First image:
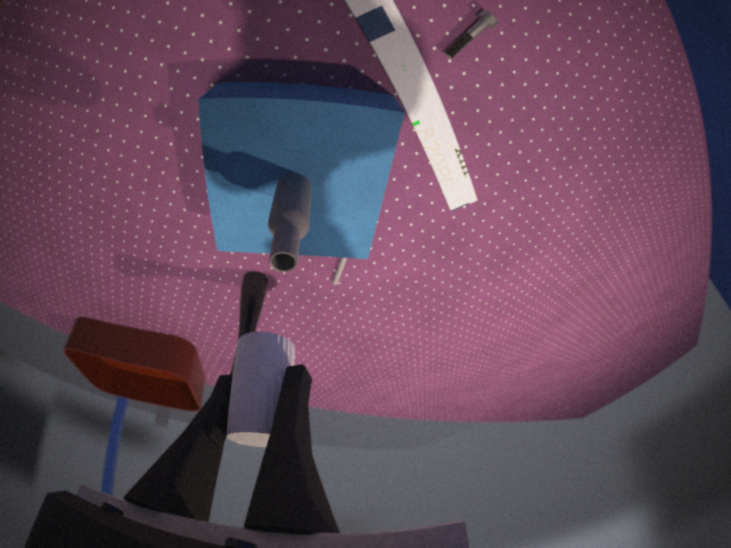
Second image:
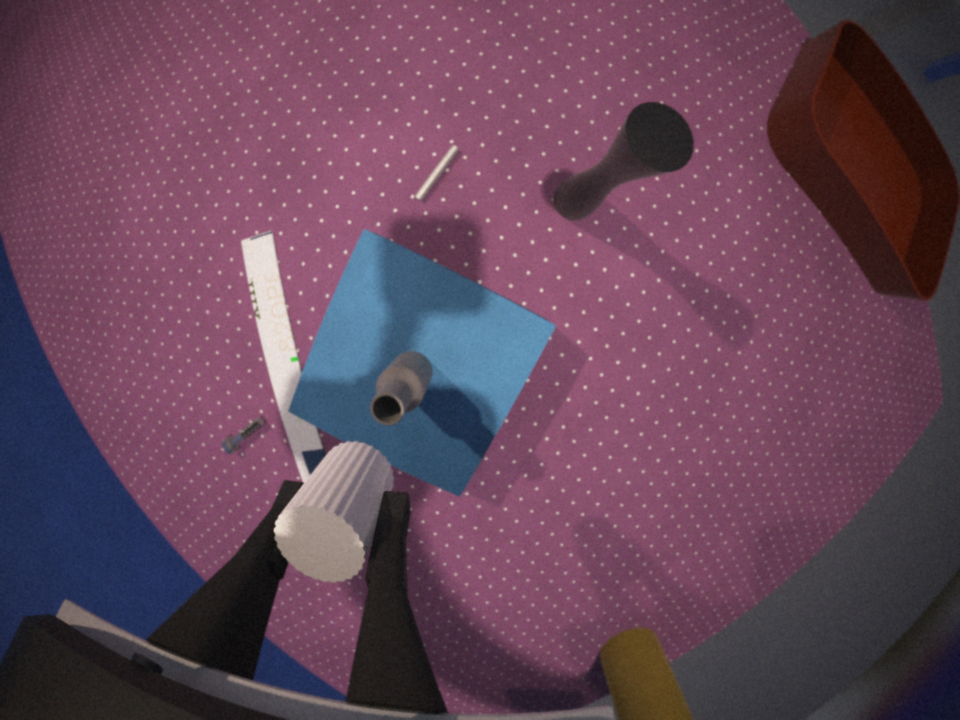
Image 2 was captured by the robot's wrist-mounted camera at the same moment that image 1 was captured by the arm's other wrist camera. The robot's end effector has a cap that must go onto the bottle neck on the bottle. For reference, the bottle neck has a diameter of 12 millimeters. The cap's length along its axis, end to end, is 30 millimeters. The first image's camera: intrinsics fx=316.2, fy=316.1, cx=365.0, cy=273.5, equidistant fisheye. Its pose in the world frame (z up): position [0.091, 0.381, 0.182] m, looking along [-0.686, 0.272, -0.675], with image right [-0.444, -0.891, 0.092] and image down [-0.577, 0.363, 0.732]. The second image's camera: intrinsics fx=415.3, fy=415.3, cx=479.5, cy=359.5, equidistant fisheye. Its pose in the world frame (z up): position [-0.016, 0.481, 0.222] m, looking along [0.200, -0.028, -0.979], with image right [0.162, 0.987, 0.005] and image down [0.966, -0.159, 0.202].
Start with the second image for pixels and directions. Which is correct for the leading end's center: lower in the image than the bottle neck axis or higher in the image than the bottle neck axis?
lower
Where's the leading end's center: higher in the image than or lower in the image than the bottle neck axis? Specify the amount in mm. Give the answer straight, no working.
lower, 3.9 mm
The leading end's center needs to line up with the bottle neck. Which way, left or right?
left
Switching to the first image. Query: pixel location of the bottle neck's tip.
(283, 262)
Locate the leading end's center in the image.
(265, 347)
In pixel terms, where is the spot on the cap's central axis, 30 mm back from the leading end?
(259, 439)
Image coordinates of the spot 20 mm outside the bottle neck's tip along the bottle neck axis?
(278, 301)
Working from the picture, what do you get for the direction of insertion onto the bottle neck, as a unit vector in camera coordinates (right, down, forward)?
[-0.09, -0.73, 0.67]
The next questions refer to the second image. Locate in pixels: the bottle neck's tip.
(386, 409)
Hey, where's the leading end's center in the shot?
(358, 475)
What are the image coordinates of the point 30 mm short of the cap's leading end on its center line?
(318, 545)
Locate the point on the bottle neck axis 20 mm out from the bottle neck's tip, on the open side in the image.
(372, 430)
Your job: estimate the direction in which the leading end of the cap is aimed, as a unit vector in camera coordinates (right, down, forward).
[0.00, -0.20, 0.98]
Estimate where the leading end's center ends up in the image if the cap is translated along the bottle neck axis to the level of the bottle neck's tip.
(389, 420)
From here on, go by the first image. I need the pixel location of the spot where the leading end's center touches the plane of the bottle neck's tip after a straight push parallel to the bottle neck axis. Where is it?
(277, 256)
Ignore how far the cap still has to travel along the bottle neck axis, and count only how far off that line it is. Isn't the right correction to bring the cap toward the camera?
No
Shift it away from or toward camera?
Away
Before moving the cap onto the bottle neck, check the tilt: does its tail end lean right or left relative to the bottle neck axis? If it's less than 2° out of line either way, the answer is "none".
none
